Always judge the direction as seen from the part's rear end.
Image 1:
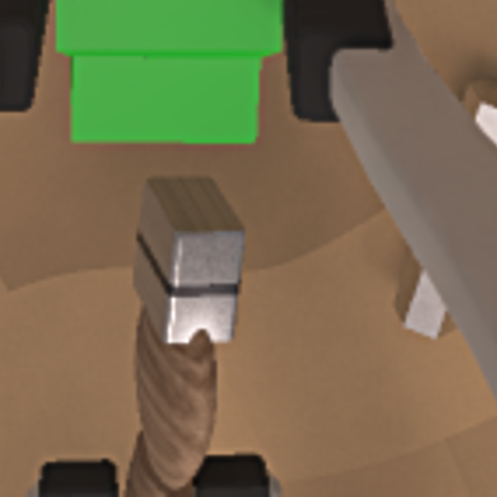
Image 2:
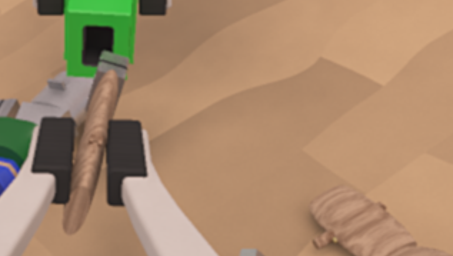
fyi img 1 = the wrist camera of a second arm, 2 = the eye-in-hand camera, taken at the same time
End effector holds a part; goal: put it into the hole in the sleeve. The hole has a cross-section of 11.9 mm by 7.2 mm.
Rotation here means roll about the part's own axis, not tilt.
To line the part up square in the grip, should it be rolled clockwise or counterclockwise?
Counterclockwise
